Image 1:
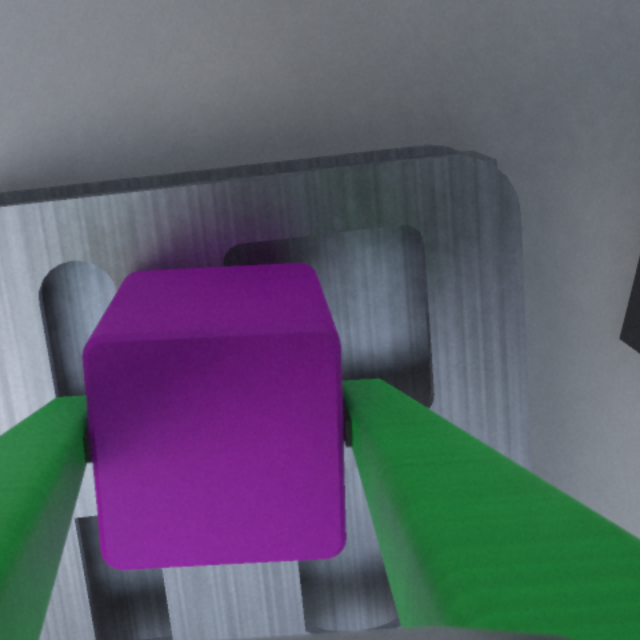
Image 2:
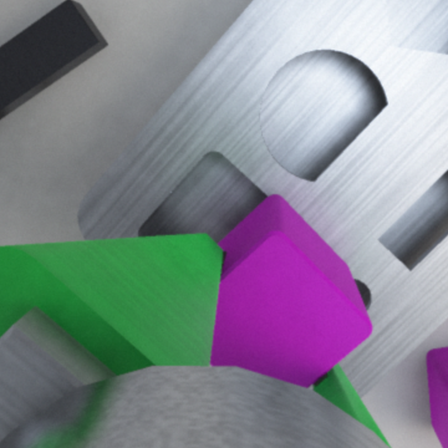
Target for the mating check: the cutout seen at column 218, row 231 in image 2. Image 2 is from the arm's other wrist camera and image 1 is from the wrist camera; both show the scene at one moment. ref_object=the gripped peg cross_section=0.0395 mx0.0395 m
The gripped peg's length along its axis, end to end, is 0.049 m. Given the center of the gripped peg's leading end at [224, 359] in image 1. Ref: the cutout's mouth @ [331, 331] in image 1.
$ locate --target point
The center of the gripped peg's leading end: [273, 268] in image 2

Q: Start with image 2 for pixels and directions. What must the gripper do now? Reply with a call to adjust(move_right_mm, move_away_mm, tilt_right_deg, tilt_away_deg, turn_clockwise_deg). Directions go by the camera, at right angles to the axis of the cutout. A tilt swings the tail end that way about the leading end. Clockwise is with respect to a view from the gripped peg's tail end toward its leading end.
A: adjust(-20.6, -9.5, 0, -1, -4)
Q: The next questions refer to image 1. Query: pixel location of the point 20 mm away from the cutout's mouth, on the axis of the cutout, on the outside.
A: [341, 361]
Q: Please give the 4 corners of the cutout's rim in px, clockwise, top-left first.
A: [220, 245], [423, 223], [435, 413], [243, 435]
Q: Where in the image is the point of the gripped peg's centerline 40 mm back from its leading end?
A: [219, 431]
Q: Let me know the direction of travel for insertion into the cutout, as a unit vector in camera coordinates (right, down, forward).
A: [-0.04, -0.25, 0.97]
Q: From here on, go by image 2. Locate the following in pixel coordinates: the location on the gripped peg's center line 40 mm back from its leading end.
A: [273, 314]
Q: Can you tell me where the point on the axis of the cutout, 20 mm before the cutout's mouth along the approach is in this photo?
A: [212, 247]
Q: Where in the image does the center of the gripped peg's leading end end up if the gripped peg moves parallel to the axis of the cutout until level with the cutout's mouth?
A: [273, 267]
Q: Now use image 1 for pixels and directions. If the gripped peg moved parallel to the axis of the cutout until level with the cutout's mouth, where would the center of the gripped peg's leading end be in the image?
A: [224, 358]
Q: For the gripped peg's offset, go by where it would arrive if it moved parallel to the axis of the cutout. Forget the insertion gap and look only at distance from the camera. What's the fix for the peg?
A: Move it toward the camera.
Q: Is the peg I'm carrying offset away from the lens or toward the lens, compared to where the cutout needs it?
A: It's offset away from the lens.
